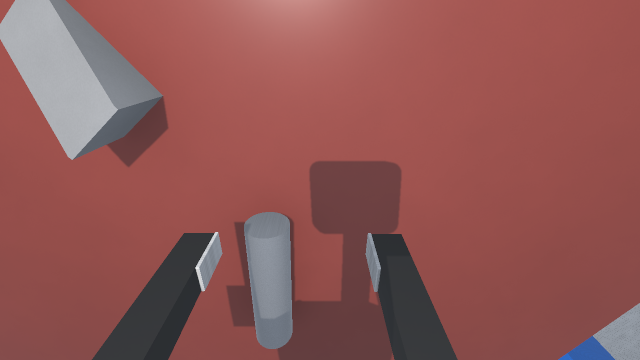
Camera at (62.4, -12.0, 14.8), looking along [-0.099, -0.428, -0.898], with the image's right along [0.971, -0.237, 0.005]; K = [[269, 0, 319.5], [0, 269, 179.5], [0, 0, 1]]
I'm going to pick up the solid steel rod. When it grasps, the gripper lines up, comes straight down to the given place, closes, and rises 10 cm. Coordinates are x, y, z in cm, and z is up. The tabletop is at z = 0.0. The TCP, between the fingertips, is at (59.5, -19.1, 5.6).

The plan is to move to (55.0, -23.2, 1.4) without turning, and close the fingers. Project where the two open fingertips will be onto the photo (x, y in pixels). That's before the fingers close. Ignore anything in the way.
(201, 263) and (298, 264)

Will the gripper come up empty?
No.

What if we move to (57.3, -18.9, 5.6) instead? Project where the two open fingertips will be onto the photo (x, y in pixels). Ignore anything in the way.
(171, 249) and (316, 249)

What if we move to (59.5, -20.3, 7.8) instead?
(213, 305) and (381, 305)

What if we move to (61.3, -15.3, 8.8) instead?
(184, 196) and (428, 198)

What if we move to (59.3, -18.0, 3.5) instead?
(222, 197) and (352, 198)

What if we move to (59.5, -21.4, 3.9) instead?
(248, 255) and (368, 256)

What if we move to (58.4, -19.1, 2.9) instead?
(217, 214) and (338, 214)

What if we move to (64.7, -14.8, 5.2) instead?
(312, 113) and (488, 114)
